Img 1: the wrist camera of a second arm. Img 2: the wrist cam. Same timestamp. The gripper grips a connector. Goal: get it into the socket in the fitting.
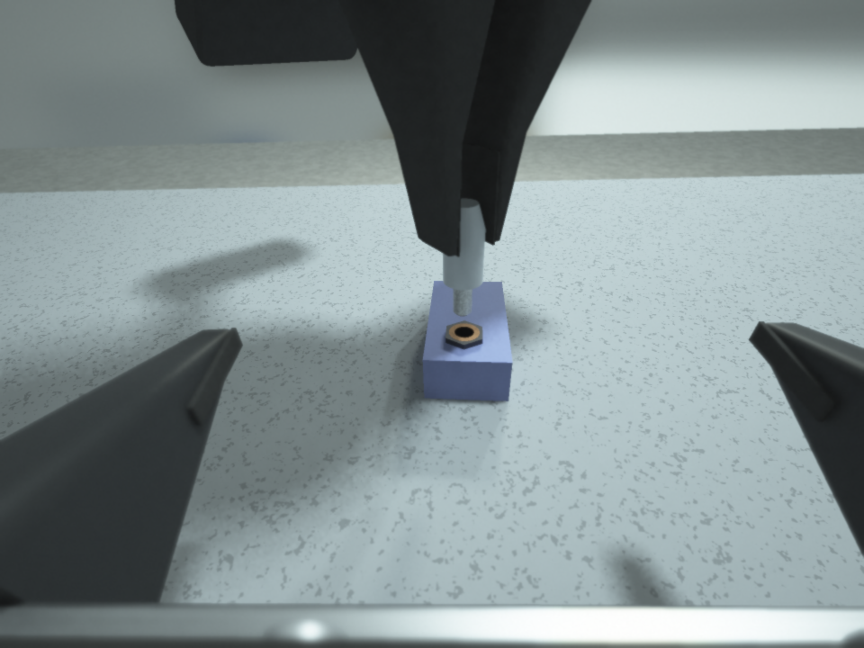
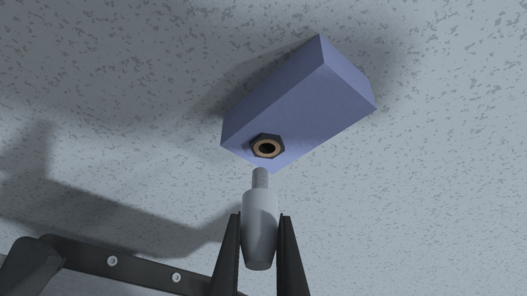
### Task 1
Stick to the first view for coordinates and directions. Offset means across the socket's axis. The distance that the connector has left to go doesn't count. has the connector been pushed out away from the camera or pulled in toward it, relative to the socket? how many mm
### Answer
pulled in toward the camera, 2.5 mm

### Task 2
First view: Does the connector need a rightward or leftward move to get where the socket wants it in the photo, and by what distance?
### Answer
Rightward, 0.7 mm
